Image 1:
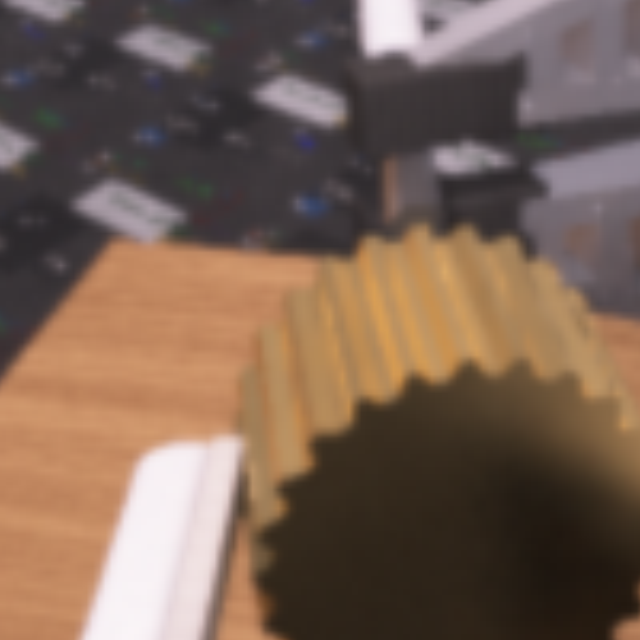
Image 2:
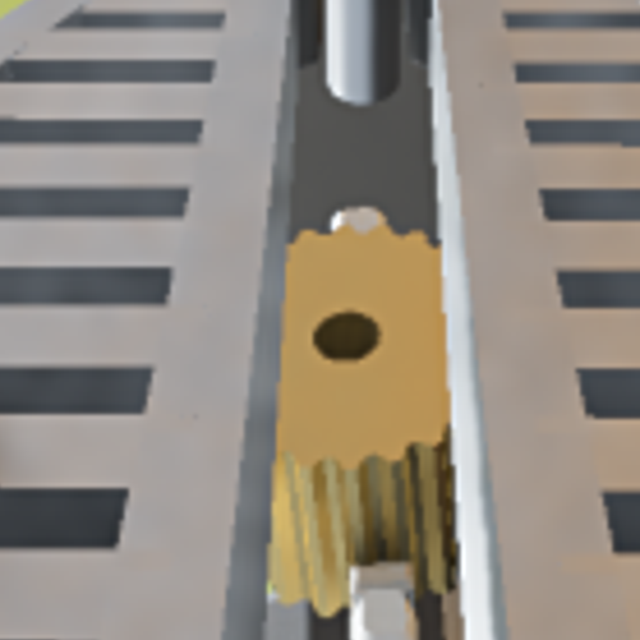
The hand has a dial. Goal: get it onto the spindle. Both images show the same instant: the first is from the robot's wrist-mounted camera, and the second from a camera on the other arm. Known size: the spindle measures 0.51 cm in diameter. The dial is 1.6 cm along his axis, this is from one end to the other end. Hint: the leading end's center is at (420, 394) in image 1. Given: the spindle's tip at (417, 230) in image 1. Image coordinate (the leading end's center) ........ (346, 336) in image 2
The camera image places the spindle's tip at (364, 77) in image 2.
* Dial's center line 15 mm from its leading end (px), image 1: (466, 542)
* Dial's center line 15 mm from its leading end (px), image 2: (362, 473)
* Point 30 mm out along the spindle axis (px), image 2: (364, 359)
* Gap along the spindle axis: 28.8 mm
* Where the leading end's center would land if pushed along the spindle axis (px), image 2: (344, 65)
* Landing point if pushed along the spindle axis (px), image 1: (402, 216)
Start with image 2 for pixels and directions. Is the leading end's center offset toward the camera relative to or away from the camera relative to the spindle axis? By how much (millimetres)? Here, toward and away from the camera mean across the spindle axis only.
Away, 1.2 mm
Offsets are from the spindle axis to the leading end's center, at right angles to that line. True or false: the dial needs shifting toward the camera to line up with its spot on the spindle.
True
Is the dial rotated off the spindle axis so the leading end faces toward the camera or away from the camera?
Away
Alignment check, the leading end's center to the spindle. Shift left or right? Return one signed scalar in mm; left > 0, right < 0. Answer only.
-1.4
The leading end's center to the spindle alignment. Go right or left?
Right
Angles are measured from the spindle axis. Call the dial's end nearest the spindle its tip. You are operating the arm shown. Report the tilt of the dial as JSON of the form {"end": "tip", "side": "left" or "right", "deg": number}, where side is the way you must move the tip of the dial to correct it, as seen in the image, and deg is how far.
{"end": "tip", "side": "right", "deg": 4}
